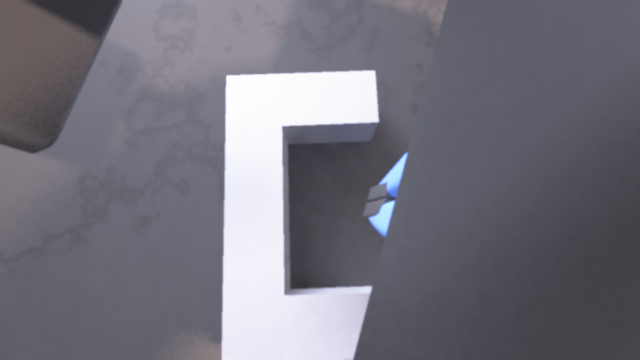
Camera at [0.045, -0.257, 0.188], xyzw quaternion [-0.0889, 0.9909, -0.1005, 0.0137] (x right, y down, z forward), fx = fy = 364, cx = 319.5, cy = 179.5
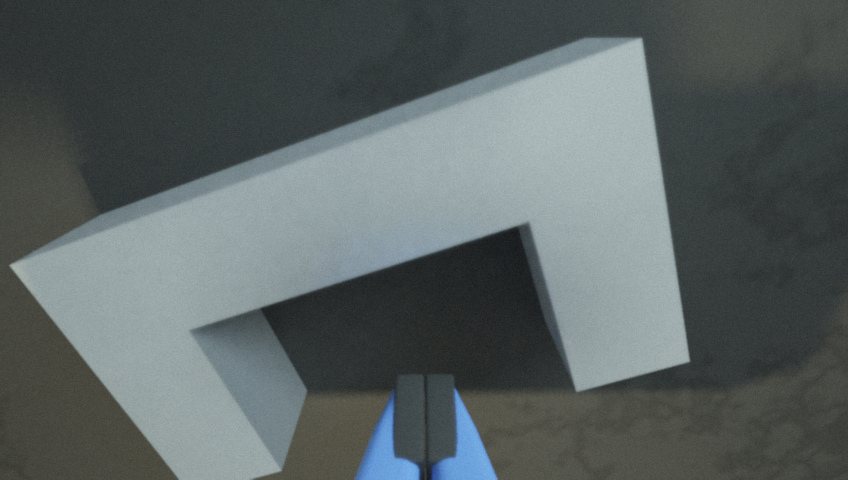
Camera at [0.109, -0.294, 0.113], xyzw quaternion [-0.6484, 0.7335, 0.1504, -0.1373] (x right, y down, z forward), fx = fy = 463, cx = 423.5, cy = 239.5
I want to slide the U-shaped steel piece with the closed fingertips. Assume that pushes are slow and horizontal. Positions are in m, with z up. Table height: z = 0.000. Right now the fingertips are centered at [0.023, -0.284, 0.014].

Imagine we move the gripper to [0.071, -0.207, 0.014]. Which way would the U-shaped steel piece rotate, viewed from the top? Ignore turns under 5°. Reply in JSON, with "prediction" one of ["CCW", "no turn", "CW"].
{"prediction": "CW"}
